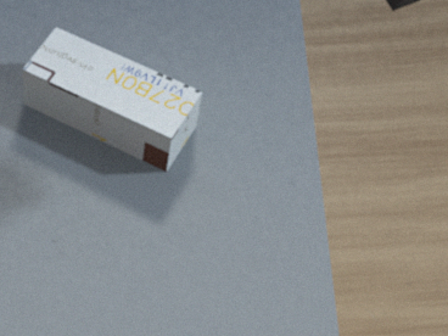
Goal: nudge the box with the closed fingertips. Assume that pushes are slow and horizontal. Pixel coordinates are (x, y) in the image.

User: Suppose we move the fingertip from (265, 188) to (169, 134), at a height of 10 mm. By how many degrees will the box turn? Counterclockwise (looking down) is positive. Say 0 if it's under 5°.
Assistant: 0
